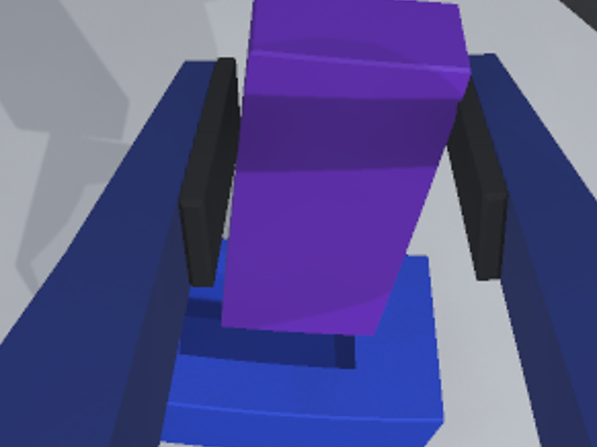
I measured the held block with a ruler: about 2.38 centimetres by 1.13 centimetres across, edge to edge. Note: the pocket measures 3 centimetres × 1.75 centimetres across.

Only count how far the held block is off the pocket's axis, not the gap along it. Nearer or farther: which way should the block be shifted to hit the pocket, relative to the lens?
Farther
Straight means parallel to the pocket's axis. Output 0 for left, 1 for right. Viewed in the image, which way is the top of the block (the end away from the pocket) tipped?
0
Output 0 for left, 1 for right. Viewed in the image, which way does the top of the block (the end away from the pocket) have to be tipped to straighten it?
1
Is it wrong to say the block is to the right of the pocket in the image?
No
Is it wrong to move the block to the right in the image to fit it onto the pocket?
Yes
